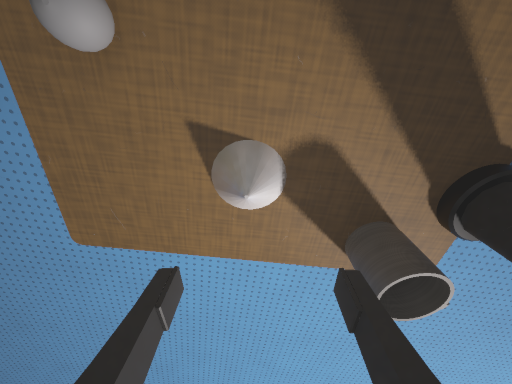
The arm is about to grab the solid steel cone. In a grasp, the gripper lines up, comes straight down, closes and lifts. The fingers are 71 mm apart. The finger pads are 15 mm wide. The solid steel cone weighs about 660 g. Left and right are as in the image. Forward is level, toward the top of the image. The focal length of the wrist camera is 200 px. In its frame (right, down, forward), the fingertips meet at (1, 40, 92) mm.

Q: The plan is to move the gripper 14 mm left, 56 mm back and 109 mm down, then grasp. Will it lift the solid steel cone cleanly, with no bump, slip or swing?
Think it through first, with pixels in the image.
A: Open fingertips: (212, 229) and (278, 229)
Their height above the table: 31 mm
Way in: clear.
Between the pads: nothing. They close 25 mm to the side of it.
Answer: No.
